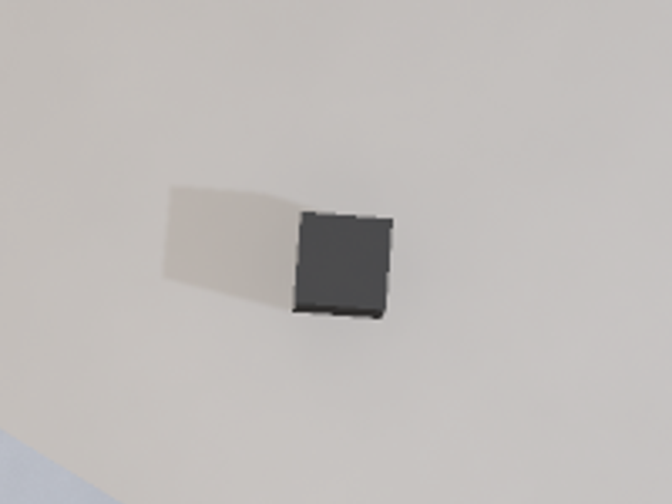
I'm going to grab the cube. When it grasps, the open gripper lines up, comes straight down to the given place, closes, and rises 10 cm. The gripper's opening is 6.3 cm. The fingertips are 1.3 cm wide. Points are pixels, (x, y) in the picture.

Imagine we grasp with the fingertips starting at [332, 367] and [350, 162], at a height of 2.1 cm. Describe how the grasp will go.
It's held firmly, and lifts cleanly.
